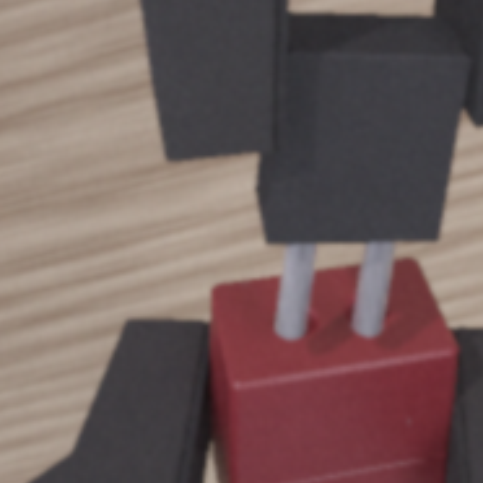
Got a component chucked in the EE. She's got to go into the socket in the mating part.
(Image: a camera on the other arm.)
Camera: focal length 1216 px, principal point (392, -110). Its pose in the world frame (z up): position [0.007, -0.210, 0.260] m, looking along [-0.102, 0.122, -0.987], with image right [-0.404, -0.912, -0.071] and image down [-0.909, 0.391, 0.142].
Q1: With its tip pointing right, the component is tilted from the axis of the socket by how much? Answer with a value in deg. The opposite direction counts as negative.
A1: -5
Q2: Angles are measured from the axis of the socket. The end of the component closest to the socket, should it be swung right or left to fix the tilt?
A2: It should be swung right.
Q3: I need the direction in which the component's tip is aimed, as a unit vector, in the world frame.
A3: [-0.83, 0.53, -0.18]
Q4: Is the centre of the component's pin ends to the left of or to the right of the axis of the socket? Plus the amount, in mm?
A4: Left, 0.2 mm
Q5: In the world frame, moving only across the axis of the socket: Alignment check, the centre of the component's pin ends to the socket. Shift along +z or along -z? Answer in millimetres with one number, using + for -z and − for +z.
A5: 7.4
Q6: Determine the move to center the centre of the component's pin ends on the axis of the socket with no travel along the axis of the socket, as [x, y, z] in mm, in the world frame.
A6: [1.7, -0.2, -7.4]
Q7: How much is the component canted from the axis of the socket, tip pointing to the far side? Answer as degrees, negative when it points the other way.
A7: -1
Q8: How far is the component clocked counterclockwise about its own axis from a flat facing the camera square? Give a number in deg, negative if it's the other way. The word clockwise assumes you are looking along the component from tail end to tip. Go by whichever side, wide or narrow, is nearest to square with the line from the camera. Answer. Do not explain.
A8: 15
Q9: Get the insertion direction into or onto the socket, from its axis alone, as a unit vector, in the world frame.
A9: [-0.87, 0.45, -0.21]
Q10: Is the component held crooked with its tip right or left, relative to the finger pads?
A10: Left
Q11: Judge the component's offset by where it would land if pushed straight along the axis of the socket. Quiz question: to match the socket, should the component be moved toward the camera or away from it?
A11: Away from it
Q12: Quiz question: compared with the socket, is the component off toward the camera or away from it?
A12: Toward it
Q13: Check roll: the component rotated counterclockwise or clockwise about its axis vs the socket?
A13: Clockwise
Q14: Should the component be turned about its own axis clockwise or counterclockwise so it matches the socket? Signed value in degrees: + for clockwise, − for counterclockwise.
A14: -3
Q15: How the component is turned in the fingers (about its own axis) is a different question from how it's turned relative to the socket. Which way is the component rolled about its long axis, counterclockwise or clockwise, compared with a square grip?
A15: Clockwise
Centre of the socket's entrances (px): (331, 315)
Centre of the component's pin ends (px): (329, 327)
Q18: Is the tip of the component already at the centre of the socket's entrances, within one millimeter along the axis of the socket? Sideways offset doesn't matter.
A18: No
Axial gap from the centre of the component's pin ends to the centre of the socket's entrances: 4.9 mm
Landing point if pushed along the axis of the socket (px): (327, 365)
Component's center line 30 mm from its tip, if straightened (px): (338, 68)
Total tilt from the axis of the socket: 5°
